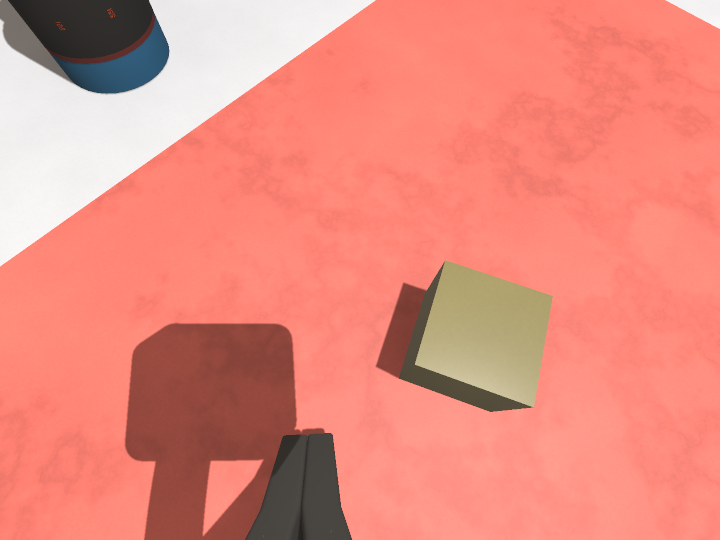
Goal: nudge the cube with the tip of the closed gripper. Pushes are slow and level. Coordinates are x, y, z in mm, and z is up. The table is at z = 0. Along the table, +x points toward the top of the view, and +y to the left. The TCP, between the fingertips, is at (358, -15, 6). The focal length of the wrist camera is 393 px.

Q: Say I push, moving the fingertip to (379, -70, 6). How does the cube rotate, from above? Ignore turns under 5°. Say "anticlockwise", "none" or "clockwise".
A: anticlockwise

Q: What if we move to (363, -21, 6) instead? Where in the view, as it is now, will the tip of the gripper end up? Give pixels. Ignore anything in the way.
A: (331, 442)
